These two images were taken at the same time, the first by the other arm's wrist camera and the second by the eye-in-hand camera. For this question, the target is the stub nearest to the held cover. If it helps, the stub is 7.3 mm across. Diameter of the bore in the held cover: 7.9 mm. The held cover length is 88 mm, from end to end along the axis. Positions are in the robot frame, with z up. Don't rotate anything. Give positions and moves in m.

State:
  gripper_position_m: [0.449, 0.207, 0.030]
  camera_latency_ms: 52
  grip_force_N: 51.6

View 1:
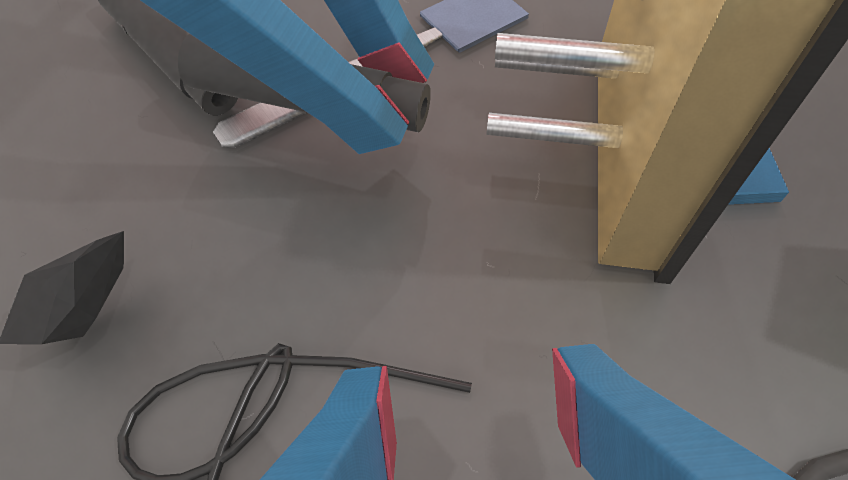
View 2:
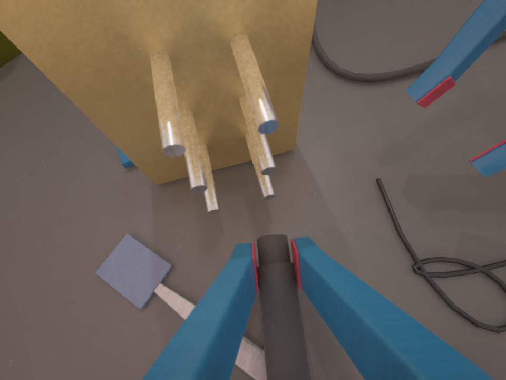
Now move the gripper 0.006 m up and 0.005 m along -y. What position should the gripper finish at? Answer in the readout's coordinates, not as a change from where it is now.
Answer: [0.449, 0.202, 0.036]
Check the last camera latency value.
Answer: 52 ms
